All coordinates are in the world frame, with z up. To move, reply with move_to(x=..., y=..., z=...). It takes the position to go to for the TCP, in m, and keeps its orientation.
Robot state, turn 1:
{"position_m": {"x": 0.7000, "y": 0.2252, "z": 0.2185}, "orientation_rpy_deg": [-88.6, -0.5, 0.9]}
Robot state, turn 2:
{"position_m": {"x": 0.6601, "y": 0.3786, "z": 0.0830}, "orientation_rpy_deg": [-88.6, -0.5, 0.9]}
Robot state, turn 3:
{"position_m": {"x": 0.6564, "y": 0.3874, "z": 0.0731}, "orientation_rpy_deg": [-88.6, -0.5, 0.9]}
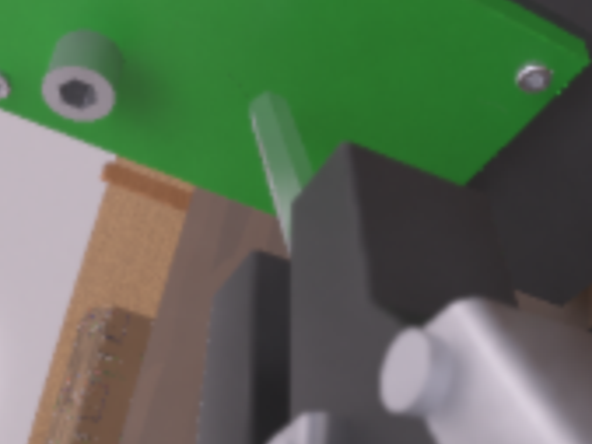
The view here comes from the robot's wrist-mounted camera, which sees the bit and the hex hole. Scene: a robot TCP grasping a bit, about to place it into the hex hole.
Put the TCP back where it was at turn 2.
move_to(x=0.6601, y=0.3786, z=0.0830)
